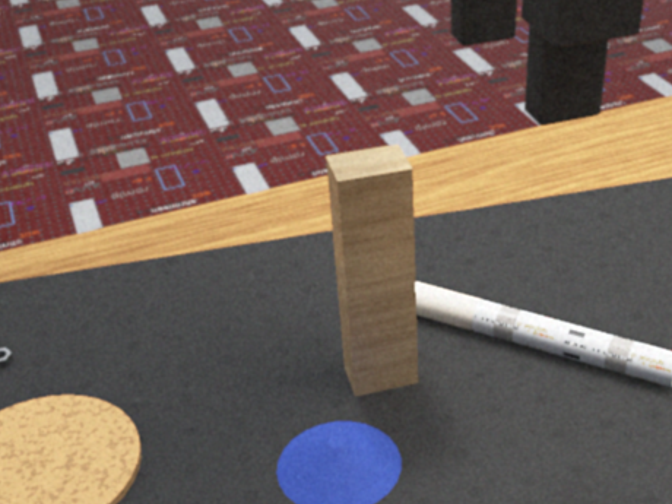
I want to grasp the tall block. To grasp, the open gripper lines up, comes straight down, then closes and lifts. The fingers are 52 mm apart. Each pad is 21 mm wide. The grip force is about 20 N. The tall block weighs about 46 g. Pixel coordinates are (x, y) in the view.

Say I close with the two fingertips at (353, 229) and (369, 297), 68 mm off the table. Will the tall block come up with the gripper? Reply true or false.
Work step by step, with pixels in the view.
Way in: clear.
The fingers overlap it by 48 mm from their tips.
Width at the pads: 22 mm
Once gripped, the pads press on it head-on.
Weight: about 46 g
Center of mass: (375, 277), 8 mm horizontally from the middle of where it's gripped
The pads can hold that.
Answer: true
